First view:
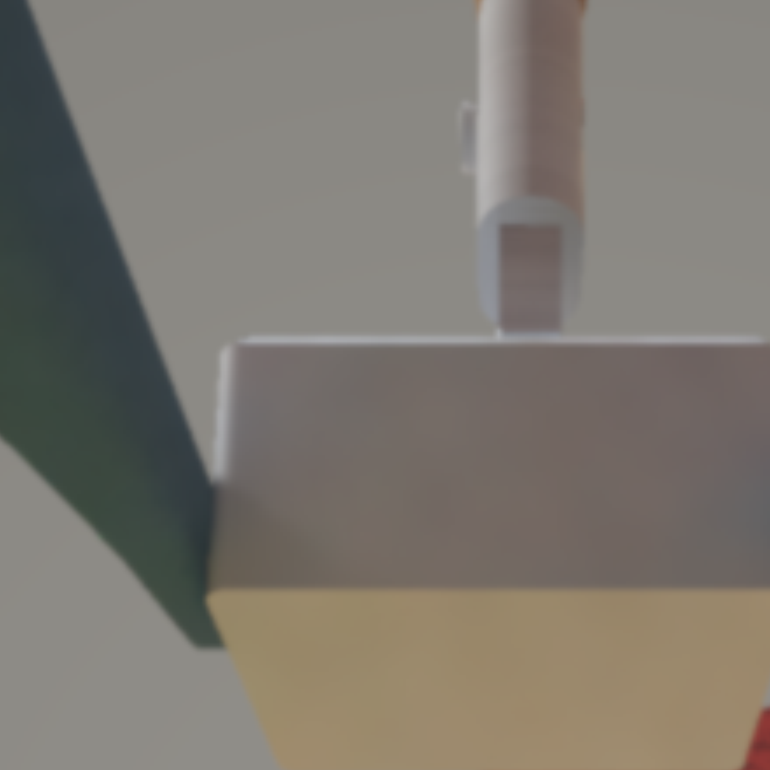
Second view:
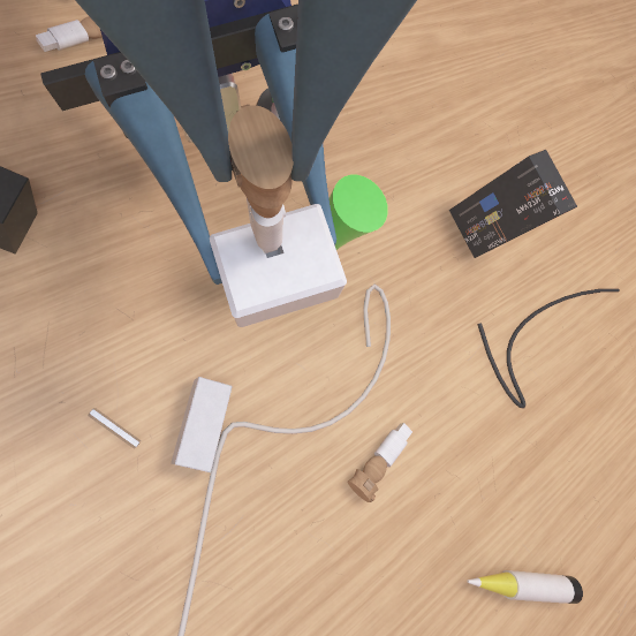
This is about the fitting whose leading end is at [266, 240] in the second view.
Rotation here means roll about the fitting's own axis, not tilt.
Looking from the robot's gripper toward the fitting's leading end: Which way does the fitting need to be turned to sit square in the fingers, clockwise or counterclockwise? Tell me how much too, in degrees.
18° clockwise

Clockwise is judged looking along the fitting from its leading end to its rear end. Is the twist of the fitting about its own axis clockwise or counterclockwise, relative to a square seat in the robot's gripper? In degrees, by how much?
18° clockwise
